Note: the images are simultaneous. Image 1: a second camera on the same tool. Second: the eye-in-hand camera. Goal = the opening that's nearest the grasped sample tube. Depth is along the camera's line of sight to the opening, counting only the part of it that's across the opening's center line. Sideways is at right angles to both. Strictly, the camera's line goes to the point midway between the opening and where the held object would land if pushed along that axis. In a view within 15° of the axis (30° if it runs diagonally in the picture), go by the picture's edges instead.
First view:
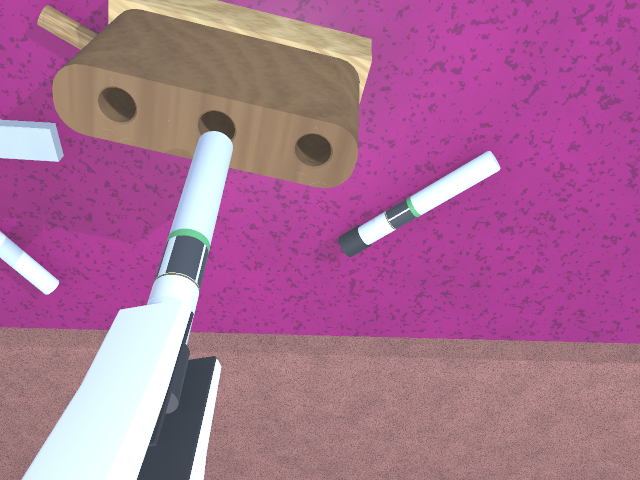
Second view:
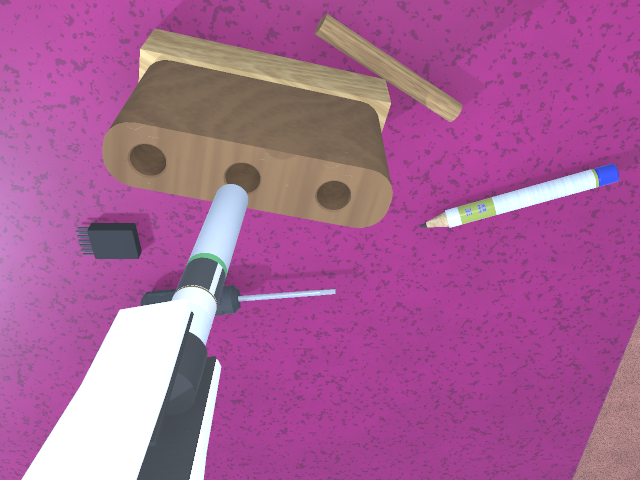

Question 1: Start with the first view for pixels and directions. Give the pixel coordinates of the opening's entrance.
(216, 128)

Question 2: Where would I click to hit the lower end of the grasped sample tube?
(216, 144)

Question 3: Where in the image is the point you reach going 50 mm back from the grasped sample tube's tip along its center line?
(189, 242)

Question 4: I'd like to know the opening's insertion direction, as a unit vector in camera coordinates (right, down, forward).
[0.06, -0.61, 0.79]

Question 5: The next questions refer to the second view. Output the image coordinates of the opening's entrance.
(242, 179)

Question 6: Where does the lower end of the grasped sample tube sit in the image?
(232, 197)

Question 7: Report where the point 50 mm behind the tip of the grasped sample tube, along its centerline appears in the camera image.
(207, 269)

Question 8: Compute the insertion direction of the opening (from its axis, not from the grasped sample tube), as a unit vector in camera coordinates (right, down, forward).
[0.00, -0.60, 0.80]

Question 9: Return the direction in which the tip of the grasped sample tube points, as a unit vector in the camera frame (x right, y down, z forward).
[0.03, -0.50, 0.87]

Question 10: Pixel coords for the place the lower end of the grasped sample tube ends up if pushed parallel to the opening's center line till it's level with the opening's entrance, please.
(236, 180)

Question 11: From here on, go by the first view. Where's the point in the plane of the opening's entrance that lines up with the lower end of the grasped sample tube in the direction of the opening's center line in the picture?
(222, 127)

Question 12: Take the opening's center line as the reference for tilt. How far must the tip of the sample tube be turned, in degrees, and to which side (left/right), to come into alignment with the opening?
4.5 degrees, right

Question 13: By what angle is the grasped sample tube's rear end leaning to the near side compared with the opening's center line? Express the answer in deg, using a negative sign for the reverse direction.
-5.3

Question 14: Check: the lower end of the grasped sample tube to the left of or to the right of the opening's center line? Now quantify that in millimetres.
Right, 2 mm

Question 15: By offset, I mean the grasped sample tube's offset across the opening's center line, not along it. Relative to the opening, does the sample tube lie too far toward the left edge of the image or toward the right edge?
It lies too far toward the right edge.

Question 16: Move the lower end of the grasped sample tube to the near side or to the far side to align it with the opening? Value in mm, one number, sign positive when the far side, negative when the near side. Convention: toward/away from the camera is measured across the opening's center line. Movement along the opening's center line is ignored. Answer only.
+2

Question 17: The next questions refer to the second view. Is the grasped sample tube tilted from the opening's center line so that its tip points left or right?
Right

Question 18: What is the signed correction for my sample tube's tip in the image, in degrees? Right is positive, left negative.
-3.3°
